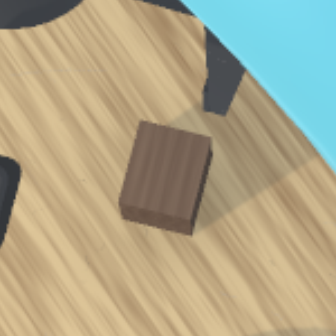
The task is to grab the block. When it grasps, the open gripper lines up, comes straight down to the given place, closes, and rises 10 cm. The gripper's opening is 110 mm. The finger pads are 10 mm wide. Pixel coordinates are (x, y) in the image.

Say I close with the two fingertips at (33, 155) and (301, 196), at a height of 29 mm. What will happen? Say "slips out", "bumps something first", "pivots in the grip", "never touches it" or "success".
success
